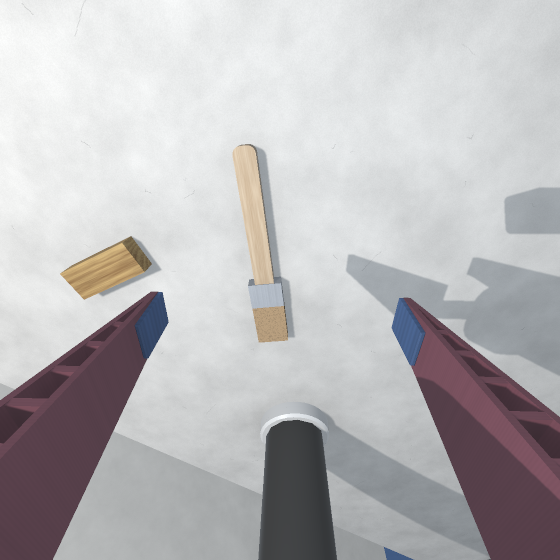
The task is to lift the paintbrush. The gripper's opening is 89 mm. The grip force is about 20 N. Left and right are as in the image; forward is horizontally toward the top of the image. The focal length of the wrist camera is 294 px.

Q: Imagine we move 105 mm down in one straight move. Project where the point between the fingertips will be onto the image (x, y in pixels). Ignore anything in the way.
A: (282, 223)

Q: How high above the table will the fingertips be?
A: 53 mm

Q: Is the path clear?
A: Yes

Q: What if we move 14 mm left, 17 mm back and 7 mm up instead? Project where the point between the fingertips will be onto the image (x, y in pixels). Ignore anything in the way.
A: (245, 355)

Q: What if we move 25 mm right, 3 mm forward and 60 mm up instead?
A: (396, 466)

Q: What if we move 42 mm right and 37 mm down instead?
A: (366, 267)

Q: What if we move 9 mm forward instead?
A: (280, 290)

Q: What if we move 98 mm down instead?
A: (282, 226)

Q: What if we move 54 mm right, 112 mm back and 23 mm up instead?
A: (385, 520)

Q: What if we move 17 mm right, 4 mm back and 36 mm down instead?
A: (314, 274)

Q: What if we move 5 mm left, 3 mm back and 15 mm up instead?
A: (264, 342)
